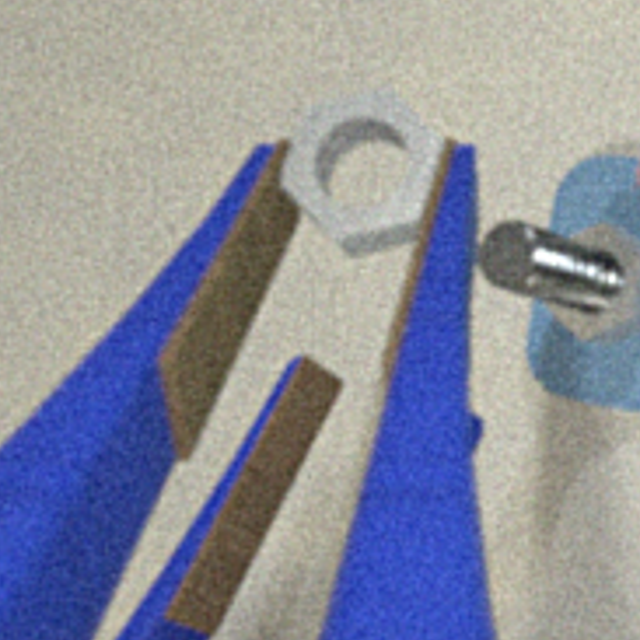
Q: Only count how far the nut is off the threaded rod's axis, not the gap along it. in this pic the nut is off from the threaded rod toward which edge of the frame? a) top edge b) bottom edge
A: a
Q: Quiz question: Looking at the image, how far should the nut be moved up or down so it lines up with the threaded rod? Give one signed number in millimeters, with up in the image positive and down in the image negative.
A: -3.3 mm
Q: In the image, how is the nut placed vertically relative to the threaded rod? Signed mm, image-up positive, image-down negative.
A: +3.3 mm
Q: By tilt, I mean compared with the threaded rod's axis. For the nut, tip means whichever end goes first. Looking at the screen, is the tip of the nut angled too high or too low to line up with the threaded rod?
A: Too low
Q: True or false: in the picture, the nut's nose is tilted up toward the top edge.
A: False
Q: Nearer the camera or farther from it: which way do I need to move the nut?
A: Farther from it.
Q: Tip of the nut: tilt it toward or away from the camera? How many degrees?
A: Toward, 26°
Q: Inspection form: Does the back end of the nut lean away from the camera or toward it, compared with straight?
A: The back end leans 26° toward the camera.
